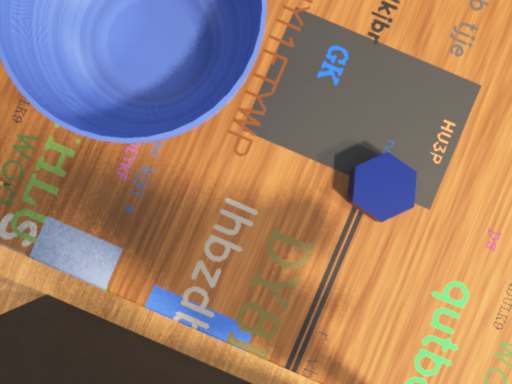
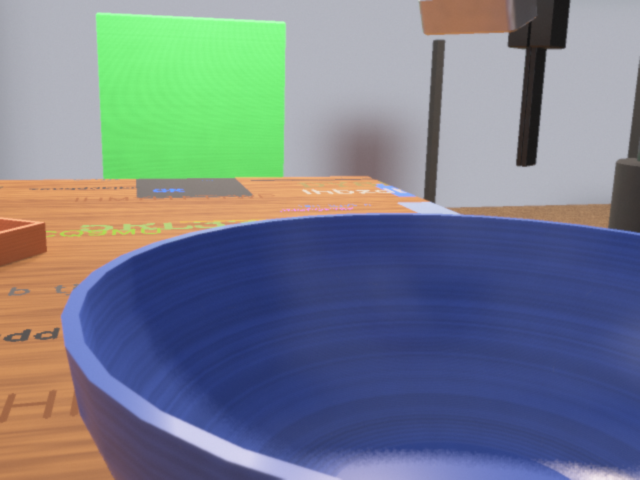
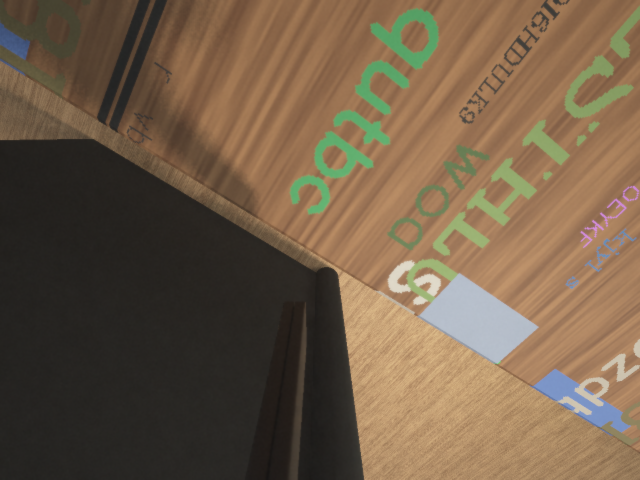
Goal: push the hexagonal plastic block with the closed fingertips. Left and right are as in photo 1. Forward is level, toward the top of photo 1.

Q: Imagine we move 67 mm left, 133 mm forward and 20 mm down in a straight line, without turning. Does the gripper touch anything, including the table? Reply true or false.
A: false
